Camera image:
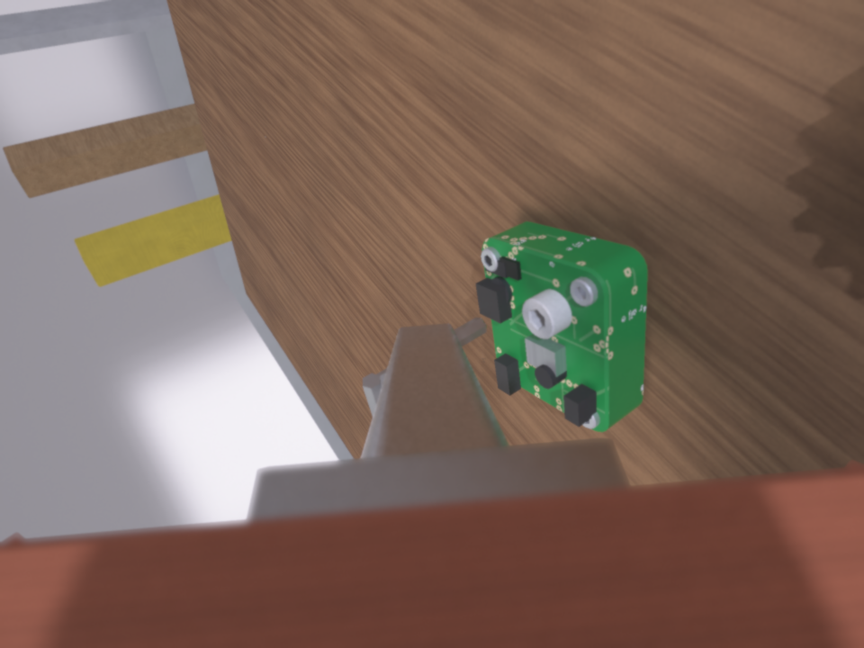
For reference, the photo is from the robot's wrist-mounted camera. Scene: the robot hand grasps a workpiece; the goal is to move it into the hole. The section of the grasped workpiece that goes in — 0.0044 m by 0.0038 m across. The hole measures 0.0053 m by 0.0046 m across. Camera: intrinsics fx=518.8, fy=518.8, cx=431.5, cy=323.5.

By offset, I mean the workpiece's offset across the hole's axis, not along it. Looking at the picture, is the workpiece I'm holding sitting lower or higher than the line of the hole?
higher
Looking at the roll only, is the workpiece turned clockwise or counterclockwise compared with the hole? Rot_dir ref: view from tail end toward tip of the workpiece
Clockwise
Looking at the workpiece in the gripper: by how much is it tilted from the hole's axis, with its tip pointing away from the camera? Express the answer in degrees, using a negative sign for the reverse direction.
-6
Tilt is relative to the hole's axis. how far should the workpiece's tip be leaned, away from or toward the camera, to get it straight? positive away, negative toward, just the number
+6°
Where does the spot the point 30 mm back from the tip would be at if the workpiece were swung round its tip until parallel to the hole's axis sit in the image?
(375, 381)
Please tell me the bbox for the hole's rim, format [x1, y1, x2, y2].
[529, 310, 544, 328]
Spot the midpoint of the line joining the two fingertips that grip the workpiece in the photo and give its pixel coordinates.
(426, 345)
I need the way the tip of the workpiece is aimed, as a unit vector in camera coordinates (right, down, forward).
[0.82, -0.46, 0.34]
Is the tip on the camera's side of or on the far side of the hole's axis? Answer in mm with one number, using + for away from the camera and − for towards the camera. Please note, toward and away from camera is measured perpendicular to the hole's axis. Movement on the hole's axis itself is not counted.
3.0
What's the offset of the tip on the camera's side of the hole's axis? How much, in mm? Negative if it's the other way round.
-3.0
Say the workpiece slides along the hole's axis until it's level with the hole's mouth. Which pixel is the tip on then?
(519, 304)
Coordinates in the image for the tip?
(482, 324)
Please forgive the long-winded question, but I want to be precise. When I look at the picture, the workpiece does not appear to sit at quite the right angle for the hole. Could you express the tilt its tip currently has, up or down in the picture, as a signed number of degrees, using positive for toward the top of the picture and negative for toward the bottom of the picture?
+2°
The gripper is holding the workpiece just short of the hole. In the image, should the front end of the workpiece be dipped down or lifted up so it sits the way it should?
down
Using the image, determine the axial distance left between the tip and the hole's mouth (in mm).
12.2 mm
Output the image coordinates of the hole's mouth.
(536, 319)
